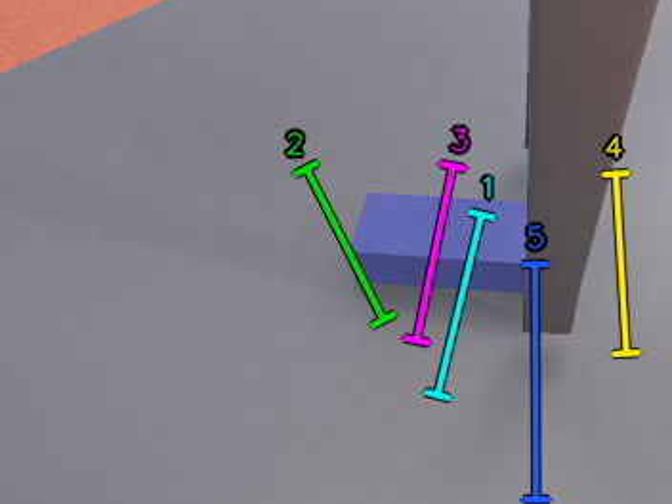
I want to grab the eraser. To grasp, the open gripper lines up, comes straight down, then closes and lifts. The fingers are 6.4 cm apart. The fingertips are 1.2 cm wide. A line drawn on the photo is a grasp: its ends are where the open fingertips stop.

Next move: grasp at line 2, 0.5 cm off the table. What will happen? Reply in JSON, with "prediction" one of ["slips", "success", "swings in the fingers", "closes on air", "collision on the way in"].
{"prediction": "slips"}
